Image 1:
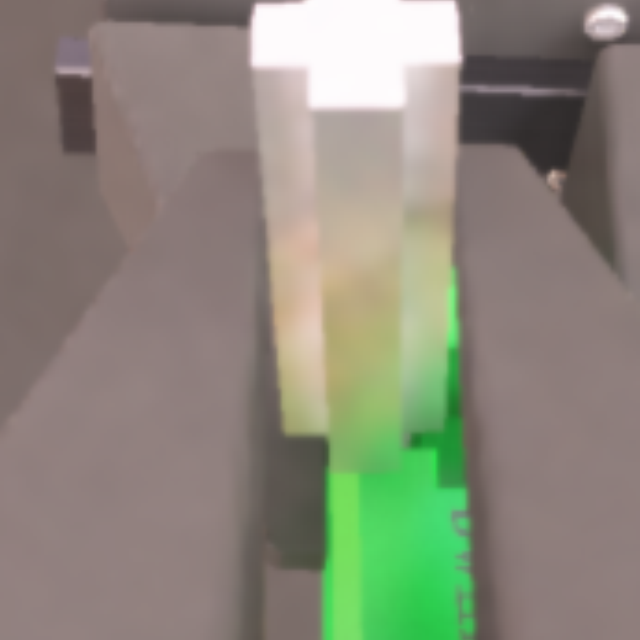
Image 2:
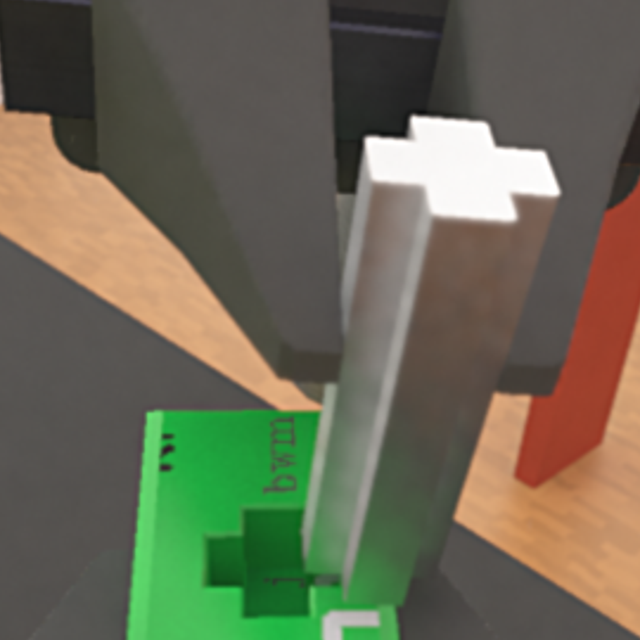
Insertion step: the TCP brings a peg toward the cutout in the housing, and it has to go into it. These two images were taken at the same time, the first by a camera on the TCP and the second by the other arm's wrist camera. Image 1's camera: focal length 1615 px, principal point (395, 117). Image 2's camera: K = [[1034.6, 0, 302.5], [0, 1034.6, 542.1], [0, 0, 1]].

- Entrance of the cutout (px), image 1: (473, 414)
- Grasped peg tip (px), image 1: (363, 404)
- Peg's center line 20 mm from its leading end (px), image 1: (360, 275)
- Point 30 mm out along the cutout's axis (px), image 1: (517, 207)
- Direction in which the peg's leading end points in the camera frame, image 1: [0.00, 0.69, 0.72]
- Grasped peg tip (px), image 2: (368, 553)
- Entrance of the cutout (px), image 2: (275, 558)
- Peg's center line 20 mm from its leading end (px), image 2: (398, 428)
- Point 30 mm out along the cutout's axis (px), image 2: (276, 363)
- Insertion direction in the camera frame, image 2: [-0.02, 0.64, 0.77]
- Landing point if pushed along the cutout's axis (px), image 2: (367, 558)
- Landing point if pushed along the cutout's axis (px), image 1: (363, 409)
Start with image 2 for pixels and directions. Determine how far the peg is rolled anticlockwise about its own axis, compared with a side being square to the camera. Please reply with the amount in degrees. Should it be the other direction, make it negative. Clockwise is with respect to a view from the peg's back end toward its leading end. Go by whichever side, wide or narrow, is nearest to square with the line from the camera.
15
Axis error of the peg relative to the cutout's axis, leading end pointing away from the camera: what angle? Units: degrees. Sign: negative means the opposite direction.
-2
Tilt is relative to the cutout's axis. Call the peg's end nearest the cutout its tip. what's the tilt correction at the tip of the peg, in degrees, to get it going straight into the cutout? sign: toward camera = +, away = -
-2°
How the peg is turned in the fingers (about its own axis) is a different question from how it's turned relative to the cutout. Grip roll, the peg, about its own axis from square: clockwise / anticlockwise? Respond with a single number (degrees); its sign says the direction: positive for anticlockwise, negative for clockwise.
0
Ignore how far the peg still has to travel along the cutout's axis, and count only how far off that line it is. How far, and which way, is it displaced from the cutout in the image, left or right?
10.8 mm right
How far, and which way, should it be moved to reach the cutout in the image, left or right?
10.8 mm left
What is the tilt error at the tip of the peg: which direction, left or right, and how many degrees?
Left, 5°
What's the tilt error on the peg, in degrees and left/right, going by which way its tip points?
5° left
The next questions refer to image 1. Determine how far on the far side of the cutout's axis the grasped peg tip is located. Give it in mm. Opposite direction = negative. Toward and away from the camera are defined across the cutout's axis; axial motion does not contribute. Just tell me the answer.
-1.8
